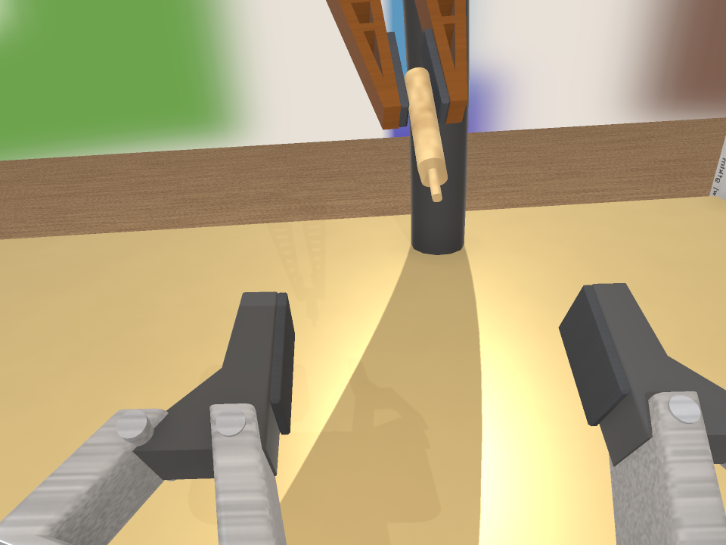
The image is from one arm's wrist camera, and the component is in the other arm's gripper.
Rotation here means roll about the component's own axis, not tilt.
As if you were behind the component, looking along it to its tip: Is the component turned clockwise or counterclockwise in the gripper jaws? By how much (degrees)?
clockwise, 15°

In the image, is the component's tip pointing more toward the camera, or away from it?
toward

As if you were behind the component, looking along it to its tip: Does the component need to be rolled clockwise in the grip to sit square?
no
